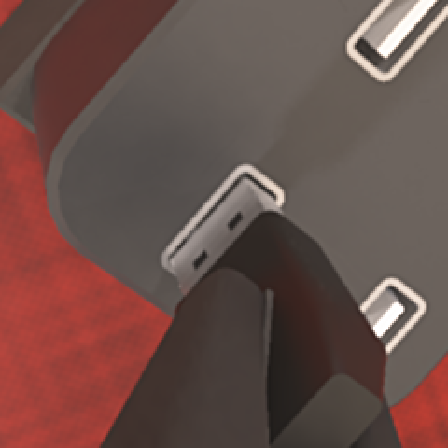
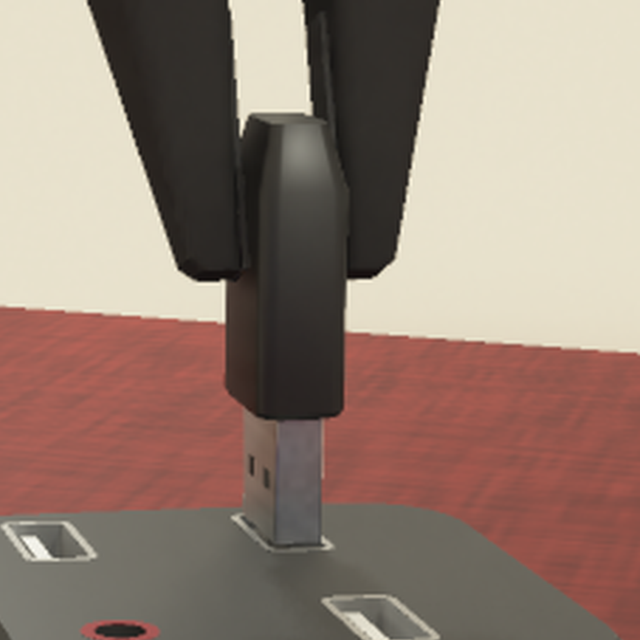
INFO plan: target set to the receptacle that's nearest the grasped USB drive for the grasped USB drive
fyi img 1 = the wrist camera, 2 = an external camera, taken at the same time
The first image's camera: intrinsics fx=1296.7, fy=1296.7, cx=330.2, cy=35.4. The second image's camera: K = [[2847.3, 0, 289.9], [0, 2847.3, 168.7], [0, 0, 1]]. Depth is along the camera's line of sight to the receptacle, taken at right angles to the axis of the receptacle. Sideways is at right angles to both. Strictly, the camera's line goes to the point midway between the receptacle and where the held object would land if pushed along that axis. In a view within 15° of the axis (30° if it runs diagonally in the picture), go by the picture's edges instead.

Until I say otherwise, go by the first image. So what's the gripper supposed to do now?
It's lined up and straight, so push it straight in.

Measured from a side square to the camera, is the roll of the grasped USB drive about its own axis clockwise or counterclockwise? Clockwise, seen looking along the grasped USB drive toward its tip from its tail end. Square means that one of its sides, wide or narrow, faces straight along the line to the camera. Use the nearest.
Counterclockwise
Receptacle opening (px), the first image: x=222, y=228
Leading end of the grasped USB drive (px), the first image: x=222, y=230
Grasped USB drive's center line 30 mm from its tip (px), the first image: x=294, y=374
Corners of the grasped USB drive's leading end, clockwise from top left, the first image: x=245, y=175, x=275, y=199, x=200, y=283, x=169, y=260
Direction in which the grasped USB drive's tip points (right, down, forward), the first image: [-0.28, -0.27, 0.92]
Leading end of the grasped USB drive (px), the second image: x=281, y=529
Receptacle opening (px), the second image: x=281, y=532
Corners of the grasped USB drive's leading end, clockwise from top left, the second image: x=242, y=515, x=287, y=513, x=321, y=544, x=274, y=547
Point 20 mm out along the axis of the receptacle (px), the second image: x=289, y=321
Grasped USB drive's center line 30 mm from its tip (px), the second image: x=286, y=212
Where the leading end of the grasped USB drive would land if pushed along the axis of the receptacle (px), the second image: x=281, y=531
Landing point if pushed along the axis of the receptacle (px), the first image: x=222, y=229
